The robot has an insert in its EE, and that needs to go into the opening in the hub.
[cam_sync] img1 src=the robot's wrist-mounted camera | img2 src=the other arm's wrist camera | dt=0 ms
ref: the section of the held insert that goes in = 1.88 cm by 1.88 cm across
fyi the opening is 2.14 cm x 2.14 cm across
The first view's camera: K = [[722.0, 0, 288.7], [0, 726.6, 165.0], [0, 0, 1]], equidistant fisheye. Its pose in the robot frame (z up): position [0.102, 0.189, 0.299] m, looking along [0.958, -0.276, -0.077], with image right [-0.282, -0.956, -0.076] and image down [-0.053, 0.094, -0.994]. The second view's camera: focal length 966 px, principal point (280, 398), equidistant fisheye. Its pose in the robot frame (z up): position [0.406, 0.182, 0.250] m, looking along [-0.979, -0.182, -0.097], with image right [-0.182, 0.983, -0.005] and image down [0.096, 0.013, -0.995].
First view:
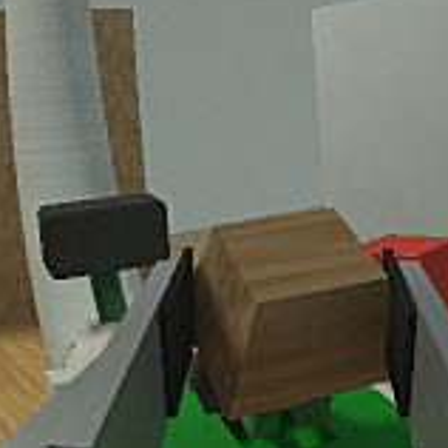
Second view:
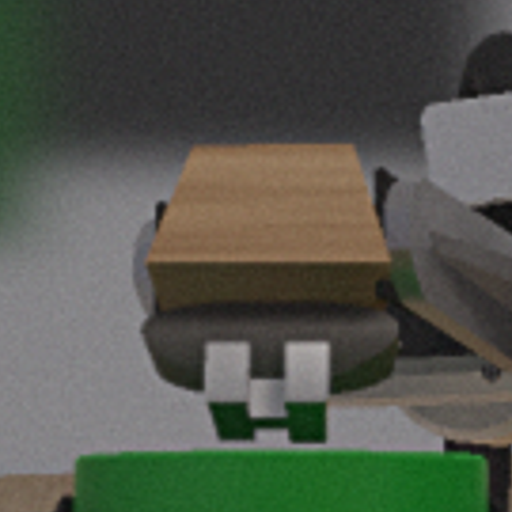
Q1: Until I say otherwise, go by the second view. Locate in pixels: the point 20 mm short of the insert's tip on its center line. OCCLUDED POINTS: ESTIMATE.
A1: (272, 311)
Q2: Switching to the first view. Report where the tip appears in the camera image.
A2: (273, 404)
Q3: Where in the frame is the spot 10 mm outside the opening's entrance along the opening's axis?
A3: (277, 392)
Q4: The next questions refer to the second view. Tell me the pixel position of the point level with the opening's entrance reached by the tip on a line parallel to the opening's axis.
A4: (269, 458)
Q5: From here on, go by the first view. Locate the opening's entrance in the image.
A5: (277, 427)
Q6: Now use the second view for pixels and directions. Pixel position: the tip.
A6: (269, 423)
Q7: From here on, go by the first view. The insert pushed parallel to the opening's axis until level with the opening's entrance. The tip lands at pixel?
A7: (273, 423)
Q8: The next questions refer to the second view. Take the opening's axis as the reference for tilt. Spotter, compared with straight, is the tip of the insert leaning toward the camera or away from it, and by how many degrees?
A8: Toward the camera, 17°
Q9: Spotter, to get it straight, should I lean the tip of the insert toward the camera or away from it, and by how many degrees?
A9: Away from the camera, 17°
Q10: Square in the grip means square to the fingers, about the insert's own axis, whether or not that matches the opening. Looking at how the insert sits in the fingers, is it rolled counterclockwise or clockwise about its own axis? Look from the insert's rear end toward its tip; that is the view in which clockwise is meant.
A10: counterclockwise
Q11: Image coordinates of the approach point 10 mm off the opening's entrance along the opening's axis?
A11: (270, 396)
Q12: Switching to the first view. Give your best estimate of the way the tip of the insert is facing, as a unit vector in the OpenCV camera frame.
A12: [-0.12, 0.86, 0.50]
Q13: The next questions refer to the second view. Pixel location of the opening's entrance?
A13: (270, 458)
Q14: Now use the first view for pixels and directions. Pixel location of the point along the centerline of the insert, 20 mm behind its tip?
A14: (283, 344)
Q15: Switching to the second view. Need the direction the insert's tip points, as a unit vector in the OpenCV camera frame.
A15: [-0.02, 0.92, -0.39]
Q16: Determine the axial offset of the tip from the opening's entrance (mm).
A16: 6
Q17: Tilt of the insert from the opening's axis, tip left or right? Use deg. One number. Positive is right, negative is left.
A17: -1
